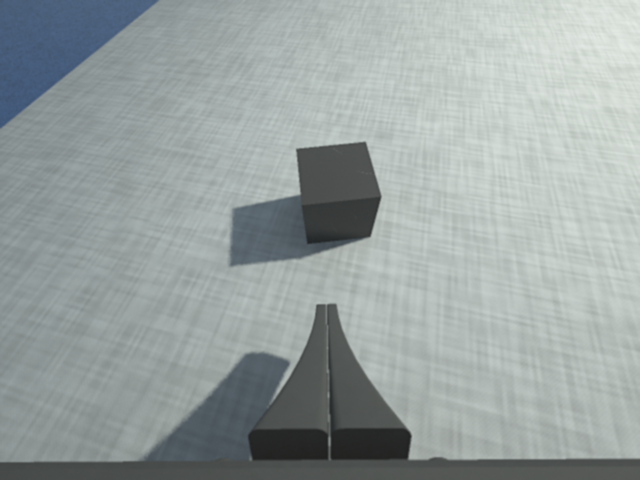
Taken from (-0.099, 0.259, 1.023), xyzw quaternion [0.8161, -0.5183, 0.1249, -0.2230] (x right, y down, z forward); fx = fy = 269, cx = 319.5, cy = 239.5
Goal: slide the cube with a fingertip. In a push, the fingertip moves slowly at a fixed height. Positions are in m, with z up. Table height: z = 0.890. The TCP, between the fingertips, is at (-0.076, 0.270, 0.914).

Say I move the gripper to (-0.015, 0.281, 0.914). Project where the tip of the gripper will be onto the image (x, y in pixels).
(356, 199)

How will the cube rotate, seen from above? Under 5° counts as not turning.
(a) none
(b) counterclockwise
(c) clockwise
b

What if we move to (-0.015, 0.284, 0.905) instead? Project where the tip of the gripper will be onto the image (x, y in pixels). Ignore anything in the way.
(350, 208)

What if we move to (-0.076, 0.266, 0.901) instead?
(336, 329)

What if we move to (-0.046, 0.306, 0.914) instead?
(284, 229)
